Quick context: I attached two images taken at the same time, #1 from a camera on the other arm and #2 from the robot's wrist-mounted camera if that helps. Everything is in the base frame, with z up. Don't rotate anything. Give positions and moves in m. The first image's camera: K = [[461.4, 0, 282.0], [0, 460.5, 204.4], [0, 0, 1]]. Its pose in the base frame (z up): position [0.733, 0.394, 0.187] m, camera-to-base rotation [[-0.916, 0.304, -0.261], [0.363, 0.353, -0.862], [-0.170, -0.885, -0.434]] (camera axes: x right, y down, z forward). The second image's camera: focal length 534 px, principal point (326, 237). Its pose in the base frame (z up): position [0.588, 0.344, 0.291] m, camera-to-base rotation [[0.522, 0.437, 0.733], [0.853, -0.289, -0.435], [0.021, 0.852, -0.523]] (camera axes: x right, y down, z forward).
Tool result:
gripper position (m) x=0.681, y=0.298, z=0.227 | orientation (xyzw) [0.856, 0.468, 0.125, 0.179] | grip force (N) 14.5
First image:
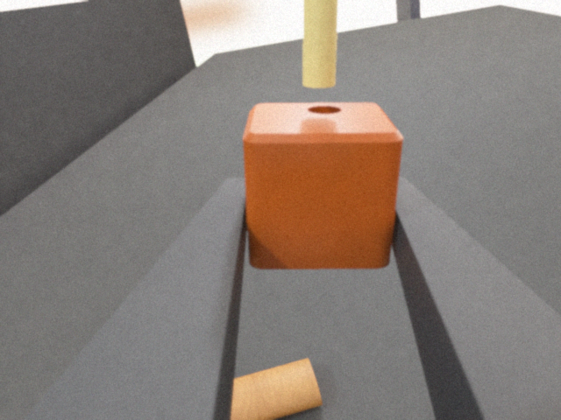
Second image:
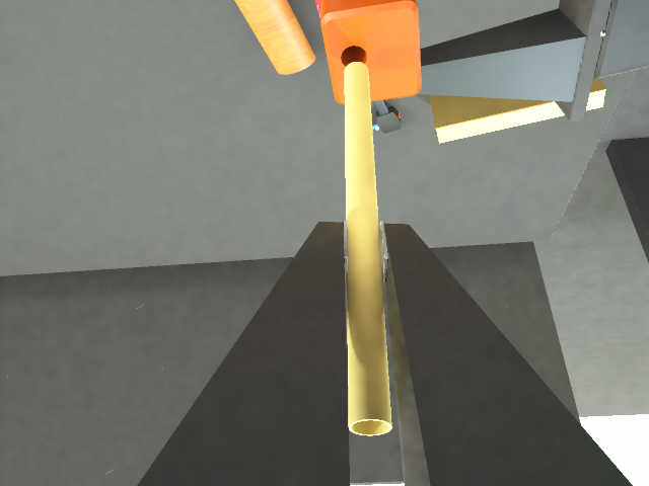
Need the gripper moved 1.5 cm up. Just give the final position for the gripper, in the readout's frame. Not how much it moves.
x=0.681, y=0.298, z=0.242

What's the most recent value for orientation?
[0.856, 0.468, 0.125, 0.179]
